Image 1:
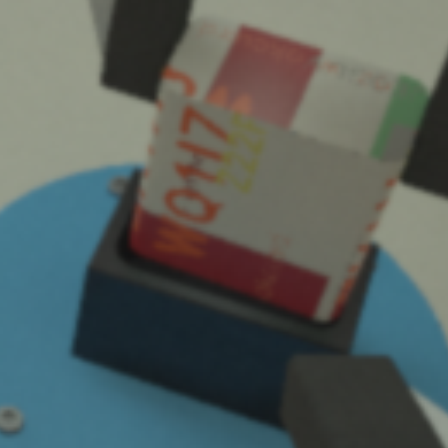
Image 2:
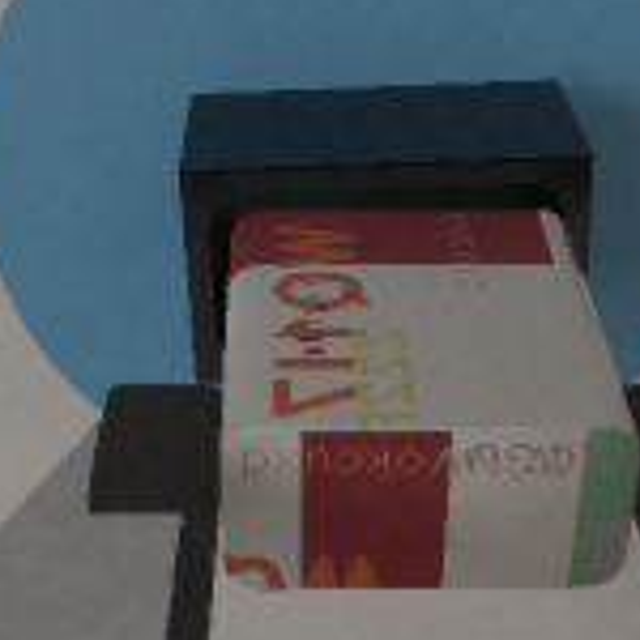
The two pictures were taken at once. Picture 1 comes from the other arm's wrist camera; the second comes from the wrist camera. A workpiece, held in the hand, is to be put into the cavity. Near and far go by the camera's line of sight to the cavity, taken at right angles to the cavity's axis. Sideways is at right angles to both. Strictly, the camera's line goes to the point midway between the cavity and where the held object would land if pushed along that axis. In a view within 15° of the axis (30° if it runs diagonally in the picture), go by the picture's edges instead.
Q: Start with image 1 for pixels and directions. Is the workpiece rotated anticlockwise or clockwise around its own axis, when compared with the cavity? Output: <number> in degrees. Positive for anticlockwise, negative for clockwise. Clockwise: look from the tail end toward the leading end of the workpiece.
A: -2.3

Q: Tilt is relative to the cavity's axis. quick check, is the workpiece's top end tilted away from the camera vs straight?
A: no

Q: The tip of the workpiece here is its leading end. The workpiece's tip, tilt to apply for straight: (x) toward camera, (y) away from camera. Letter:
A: x

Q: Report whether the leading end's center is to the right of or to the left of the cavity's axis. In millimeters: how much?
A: 1.0 mm right

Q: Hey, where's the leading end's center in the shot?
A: (244, 247)

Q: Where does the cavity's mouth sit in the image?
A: (236, 254)

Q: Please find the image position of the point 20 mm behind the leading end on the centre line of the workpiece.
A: (270, 165)

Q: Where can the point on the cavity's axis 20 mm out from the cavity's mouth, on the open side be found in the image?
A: (263, 166)

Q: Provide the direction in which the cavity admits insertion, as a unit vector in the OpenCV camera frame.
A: [-0.03, 0.66, 0.75]

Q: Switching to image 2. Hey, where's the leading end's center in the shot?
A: (397, 284)

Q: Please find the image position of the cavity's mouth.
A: (387, 275)

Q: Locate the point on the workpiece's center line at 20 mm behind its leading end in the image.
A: (412, 394)

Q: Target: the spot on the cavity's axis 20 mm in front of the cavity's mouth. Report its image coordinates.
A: (399, 370)

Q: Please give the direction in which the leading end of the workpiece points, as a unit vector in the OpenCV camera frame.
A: [-0.01, -0.53, 0.85]

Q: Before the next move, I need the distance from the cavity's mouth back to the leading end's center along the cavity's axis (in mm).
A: 2.1

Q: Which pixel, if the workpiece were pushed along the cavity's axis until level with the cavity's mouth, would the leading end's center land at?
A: (396, 275)

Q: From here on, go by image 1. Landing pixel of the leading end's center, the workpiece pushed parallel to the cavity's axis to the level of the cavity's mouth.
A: (241, 256)

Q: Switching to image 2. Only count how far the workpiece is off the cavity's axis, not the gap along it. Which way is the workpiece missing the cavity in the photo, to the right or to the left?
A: It's missing it to the right.
